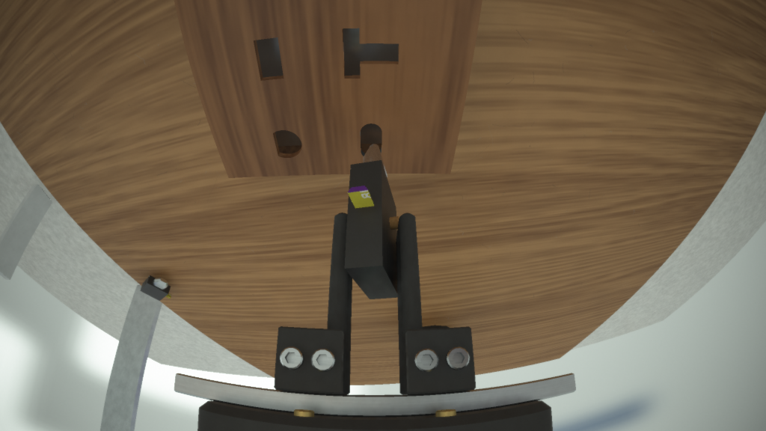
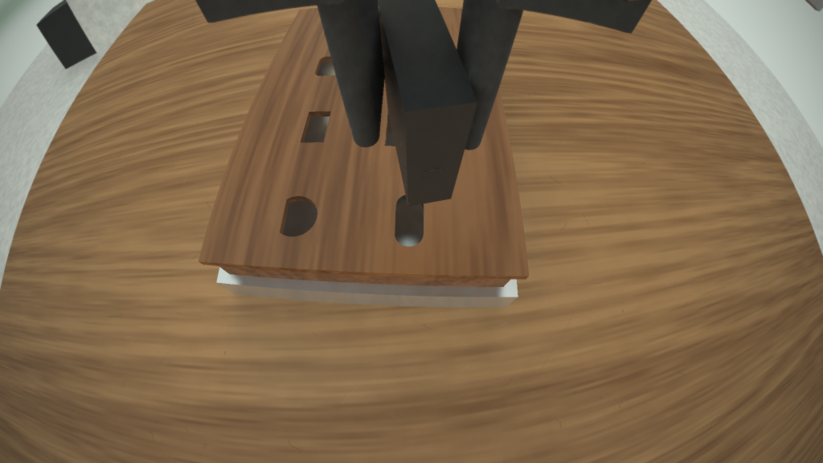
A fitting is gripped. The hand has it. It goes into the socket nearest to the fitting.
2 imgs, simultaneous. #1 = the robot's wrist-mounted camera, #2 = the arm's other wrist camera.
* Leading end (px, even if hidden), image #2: (416, 181)
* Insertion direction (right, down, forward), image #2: [-0.02, 0.43, 0.90]
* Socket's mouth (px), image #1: (371, 142)

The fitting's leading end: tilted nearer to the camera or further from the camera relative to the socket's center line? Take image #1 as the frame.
Nearer

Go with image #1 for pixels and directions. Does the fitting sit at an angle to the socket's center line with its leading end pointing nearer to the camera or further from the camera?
Nearer
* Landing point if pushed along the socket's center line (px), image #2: (415, 205)

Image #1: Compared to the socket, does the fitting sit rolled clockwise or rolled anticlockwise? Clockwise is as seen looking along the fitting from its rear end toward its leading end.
Anticlockwise

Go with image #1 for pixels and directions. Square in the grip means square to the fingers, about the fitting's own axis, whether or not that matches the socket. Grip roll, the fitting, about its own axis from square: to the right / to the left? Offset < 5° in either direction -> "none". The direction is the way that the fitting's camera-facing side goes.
Left
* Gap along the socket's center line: 15 mm
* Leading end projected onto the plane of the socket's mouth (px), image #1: (375, 131)
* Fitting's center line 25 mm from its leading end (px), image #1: (375, 200)
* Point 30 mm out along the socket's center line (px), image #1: (371, 186)
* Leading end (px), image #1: (375, 151)
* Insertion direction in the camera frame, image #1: [-0.03, -0.75, 0.66]

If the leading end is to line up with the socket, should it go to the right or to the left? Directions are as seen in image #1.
Left

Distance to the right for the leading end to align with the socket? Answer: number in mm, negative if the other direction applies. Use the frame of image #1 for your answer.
-2

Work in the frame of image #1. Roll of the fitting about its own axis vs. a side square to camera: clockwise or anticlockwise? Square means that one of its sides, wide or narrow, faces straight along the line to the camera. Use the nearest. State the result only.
Anticlockwise
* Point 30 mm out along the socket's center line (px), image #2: (411, 167)

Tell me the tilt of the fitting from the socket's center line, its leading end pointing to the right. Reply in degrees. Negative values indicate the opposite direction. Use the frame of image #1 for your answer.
1
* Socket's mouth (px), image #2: (409, 219)

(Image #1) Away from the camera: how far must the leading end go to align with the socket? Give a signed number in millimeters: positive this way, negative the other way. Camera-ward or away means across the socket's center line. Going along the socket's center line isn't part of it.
6

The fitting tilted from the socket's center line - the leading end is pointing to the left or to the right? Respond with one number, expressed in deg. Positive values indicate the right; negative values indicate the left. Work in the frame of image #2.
1

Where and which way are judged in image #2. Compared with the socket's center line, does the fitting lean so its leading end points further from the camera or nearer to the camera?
Further

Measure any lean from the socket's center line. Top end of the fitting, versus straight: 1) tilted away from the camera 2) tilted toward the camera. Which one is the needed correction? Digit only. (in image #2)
1

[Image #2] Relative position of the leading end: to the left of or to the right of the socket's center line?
Right
